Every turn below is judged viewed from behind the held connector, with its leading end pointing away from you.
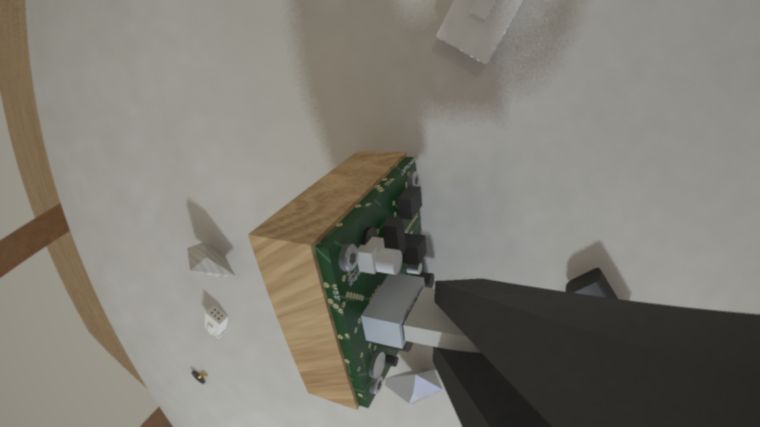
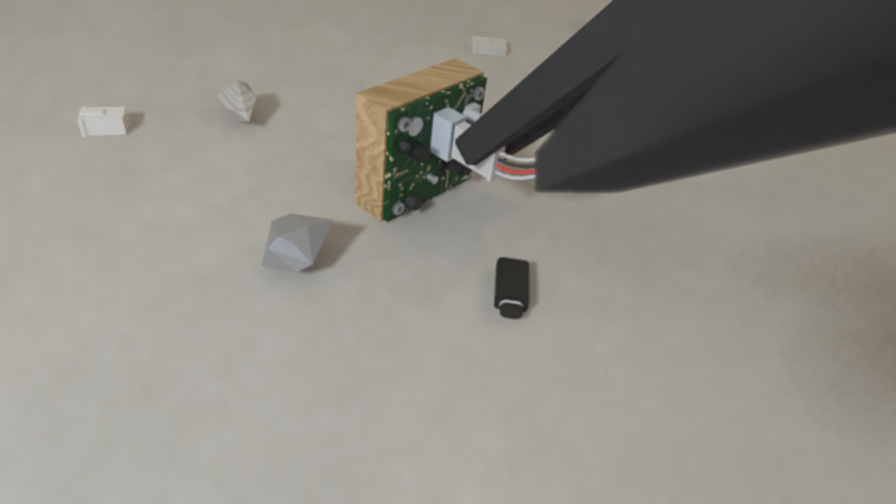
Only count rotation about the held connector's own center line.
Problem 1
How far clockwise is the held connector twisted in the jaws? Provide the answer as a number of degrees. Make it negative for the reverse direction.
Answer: -26
